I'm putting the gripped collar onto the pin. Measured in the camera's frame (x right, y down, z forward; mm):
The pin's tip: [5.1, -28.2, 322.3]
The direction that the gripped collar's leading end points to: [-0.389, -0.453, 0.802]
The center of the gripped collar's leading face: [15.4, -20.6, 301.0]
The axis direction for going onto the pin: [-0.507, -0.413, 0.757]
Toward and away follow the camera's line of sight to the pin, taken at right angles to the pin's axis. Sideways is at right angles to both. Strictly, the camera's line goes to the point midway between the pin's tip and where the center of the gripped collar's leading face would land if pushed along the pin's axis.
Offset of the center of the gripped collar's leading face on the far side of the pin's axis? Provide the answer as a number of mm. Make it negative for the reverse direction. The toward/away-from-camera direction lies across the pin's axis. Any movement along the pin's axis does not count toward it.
-4

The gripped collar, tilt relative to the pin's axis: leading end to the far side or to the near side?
Far side

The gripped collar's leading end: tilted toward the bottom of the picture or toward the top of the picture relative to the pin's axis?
Up
